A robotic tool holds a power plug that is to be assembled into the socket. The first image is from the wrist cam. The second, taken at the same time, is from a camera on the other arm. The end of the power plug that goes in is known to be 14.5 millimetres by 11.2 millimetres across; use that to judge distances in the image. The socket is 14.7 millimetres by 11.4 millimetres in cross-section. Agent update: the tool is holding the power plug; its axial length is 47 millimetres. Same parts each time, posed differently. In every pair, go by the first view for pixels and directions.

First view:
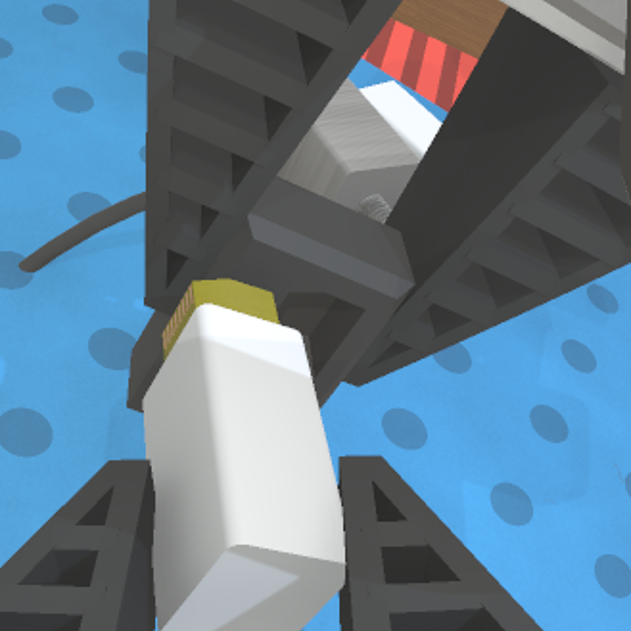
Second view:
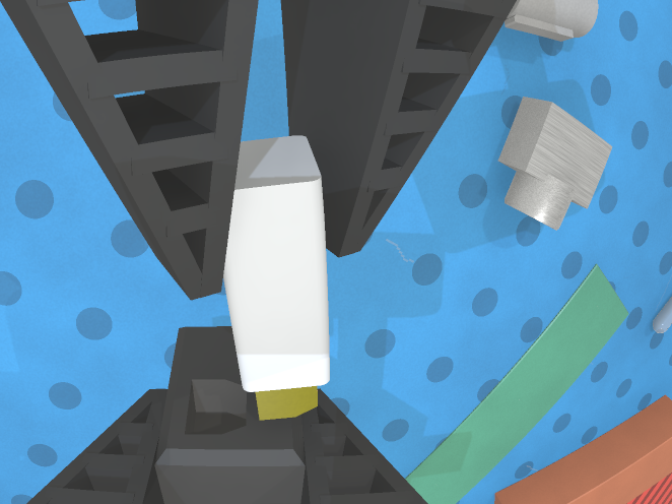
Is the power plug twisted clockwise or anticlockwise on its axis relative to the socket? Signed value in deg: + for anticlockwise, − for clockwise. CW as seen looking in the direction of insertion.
1

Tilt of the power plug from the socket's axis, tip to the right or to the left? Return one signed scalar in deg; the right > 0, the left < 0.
-5

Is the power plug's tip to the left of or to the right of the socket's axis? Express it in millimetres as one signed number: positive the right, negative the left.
-13.0

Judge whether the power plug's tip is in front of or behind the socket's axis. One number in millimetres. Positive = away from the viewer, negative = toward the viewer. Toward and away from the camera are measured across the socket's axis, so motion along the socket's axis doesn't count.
-5.0

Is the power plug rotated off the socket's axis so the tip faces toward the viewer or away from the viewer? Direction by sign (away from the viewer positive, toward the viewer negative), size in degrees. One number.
-3

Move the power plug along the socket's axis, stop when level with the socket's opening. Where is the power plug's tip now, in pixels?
[213, 311]

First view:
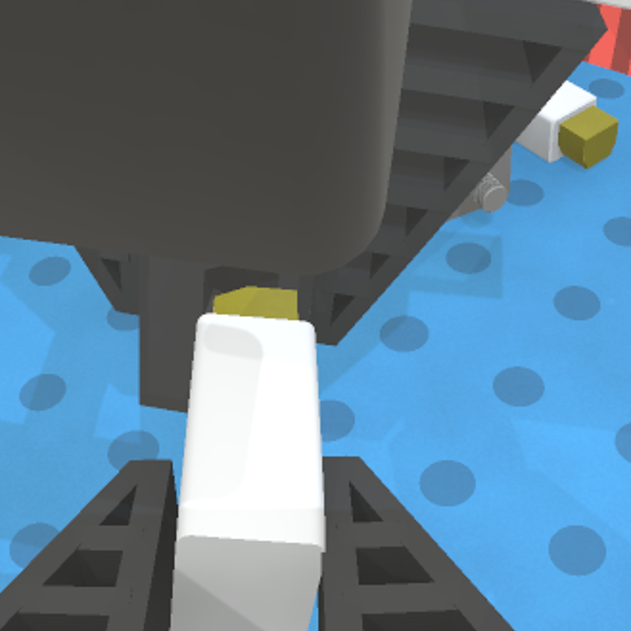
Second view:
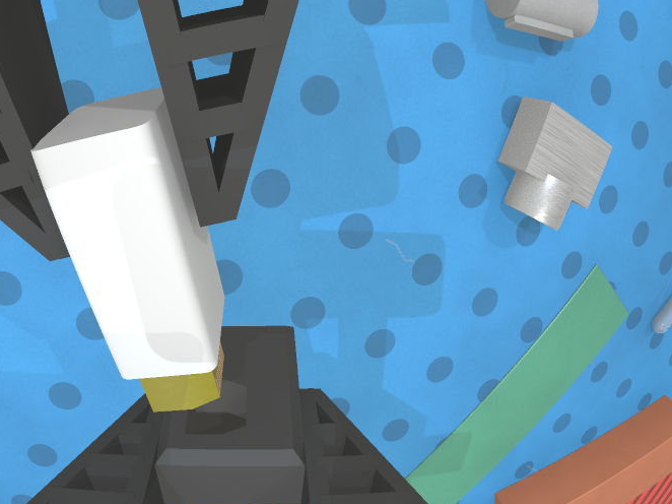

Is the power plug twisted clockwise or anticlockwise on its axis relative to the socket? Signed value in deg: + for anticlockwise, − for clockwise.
-1

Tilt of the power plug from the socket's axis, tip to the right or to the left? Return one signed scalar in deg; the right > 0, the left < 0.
-8

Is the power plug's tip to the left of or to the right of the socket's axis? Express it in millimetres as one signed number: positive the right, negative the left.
2.8

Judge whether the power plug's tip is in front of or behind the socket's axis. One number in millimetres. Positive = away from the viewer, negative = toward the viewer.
-5.5

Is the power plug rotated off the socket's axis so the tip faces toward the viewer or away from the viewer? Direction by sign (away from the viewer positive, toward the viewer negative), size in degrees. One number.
2

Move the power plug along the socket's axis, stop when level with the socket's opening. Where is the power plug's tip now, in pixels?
[264, 280]

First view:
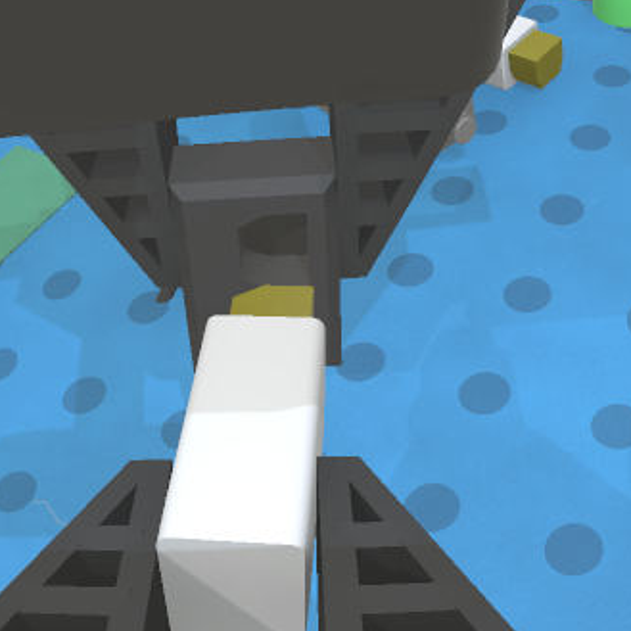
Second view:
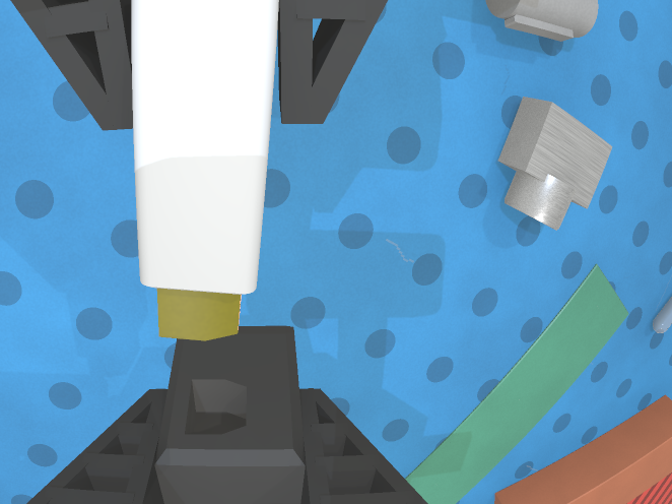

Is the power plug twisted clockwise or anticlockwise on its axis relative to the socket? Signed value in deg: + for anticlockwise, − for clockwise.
-2

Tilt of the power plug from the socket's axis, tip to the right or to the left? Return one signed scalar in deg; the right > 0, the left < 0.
5

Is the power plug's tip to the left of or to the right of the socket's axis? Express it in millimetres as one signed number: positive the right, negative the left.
0.0

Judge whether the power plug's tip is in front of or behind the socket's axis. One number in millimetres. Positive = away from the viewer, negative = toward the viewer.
-5.6

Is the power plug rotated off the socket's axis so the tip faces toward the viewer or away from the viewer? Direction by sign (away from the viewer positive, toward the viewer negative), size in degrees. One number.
0

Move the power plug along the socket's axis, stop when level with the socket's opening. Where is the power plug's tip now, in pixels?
[273, 223]

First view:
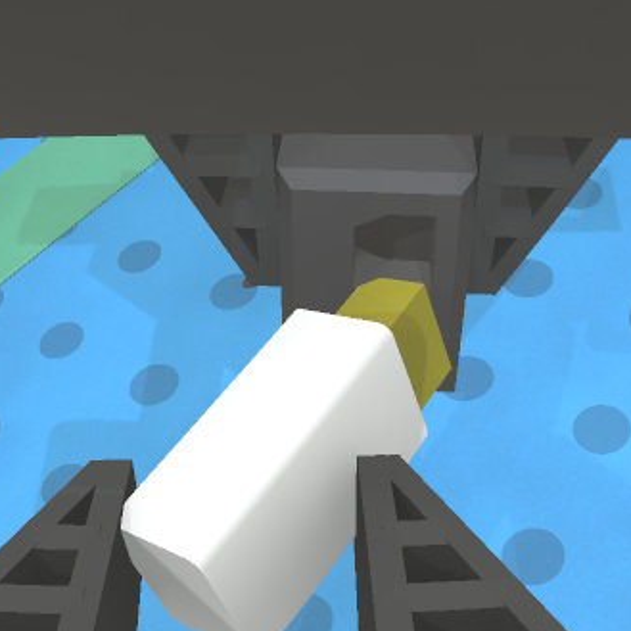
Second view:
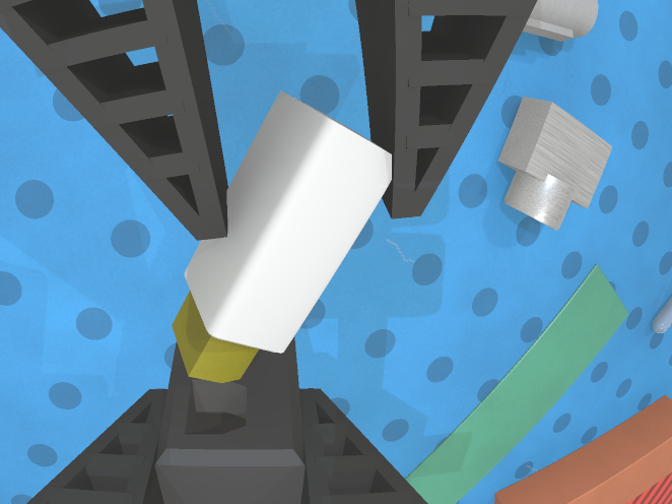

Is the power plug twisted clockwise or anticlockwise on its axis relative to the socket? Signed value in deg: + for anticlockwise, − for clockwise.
18

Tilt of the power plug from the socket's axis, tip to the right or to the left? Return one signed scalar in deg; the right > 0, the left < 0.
29

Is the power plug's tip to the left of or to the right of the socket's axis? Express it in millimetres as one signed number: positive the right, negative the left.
1.5

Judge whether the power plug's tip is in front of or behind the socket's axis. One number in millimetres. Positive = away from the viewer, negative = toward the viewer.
1.6

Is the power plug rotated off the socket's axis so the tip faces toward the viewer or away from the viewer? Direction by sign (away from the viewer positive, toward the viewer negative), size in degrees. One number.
-9

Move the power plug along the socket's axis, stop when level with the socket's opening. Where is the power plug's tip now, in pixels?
[404, 268]
